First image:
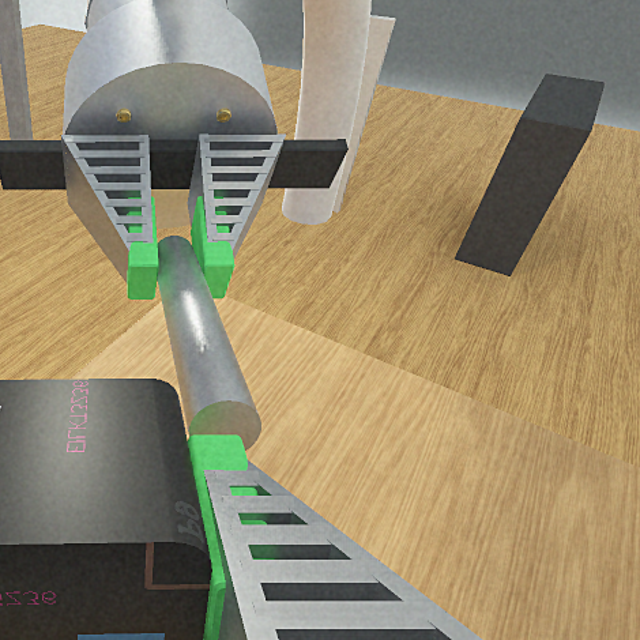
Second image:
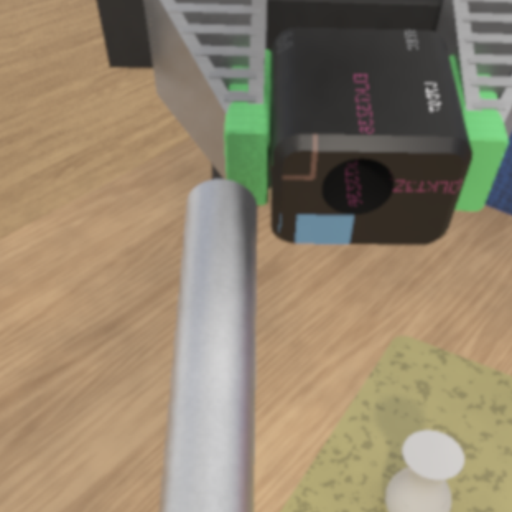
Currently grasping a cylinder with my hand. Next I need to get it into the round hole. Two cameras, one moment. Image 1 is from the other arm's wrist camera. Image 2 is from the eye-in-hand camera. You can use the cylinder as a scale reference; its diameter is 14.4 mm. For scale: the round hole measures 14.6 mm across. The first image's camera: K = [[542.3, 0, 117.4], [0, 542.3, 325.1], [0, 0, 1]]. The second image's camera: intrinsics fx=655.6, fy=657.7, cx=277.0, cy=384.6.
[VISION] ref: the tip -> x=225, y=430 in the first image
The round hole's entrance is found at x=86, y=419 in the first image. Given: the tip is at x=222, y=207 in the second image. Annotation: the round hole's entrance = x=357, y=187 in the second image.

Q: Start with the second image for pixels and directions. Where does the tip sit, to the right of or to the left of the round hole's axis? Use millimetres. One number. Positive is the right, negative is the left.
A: -27.4
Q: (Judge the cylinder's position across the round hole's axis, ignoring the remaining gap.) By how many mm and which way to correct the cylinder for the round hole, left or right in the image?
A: 27.4 mm right
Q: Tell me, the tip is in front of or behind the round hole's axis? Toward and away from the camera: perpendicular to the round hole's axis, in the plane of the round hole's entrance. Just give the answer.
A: Behind
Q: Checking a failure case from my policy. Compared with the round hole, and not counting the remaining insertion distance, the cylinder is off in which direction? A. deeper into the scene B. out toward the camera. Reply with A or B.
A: A
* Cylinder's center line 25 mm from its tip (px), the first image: x=204, y=361
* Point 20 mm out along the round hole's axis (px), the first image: x=89, y=363
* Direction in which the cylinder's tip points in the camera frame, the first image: [0.02, 0.48, -0.88]
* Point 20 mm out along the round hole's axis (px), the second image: x=365, y=263
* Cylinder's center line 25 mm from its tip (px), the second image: x=217, y=304
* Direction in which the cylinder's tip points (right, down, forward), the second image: [-0.01, -0.85, 0.52]
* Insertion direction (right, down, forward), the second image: [-0.01, -0.85, 0.52]
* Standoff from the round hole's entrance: 1.6 mm
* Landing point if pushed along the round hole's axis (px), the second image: x=222, y=201
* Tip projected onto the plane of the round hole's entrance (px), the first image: x=226, y=435
